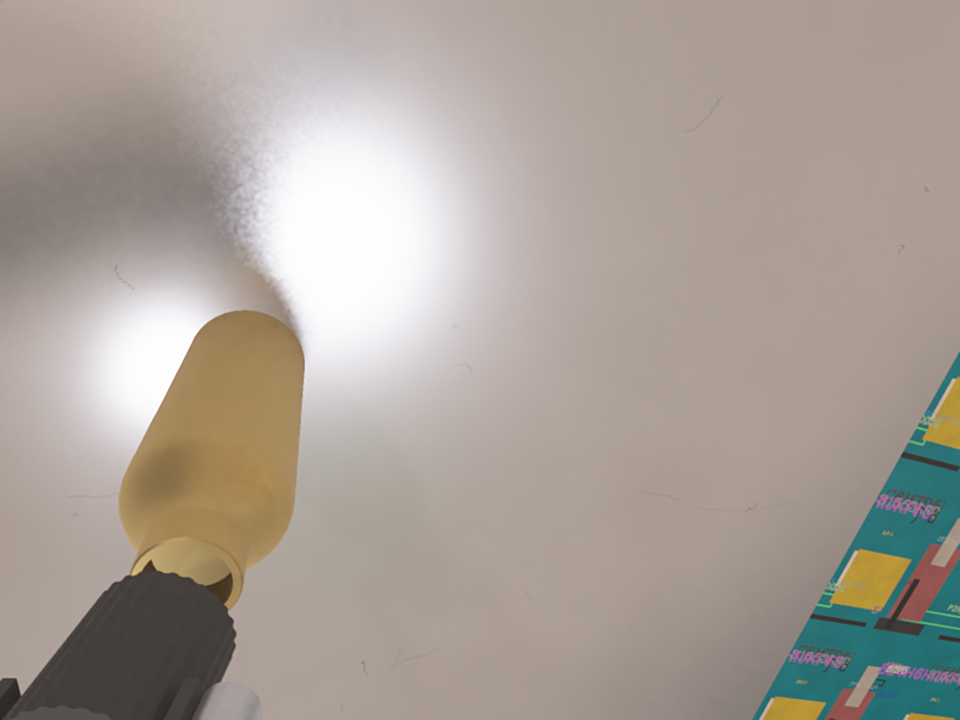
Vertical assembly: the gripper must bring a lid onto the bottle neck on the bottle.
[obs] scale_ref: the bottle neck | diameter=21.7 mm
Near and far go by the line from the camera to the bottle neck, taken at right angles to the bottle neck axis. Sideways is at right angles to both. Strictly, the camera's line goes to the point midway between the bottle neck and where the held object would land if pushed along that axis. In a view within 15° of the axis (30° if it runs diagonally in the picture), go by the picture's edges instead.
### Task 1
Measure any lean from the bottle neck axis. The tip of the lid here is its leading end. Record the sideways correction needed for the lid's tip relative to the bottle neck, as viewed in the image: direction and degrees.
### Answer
Left, 11°

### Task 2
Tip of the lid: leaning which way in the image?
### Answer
Right

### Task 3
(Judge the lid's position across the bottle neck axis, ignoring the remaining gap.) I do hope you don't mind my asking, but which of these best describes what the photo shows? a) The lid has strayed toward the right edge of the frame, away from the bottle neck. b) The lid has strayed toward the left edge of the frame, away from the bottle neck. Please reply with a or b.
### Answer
b

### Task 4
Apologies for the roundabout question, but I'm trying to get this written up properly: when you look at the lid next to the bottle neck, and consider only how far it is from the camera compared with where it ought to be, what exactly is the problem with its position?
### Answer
It's too far from the camera
